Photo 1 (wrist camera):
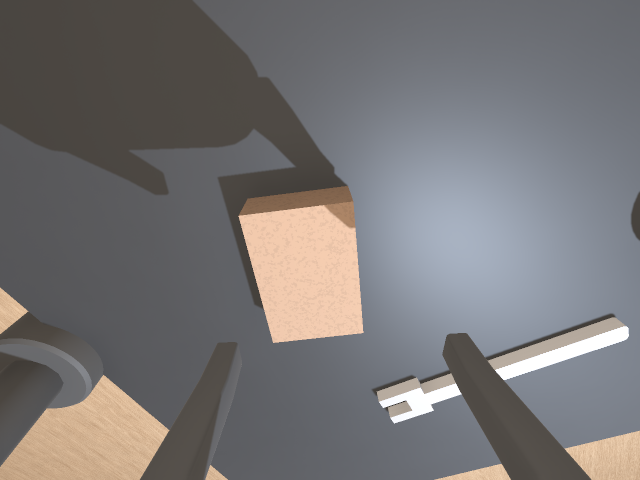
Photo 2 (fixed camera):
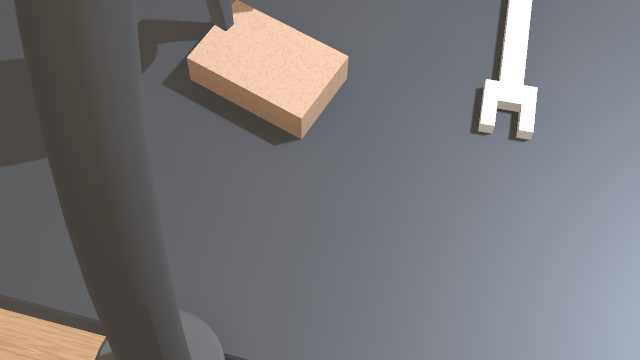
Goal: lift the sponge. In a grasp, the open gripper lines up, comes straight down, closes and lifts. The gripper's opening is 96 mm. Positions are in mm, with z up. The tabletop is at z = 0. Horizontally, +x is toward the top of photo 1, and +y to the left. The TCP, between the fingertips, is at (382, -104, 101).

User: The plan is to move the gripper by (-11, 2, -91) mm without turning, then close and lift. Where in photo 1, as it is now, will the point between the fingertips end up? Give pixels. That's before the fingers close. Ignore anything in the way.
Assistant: (328, 264)

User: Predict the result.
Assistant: A finger hits the sponge on the way in.

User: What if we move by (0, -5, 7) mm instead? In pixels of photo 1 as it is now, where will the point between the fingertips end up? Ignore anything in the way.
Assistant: (356, 361)

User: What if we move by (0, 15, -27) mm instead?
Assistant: (309, 311)
